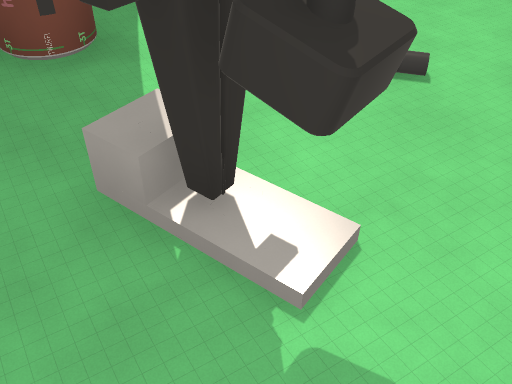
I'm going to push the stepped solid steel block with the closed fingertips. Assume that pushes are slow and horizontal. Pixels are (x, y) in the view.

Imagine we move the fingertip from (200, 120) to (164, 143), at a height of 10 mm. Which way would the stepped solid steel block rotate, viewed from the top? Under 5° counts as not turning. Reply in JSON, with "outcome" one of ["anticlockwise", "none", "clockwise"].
{"outcome": "anticlockwise"}
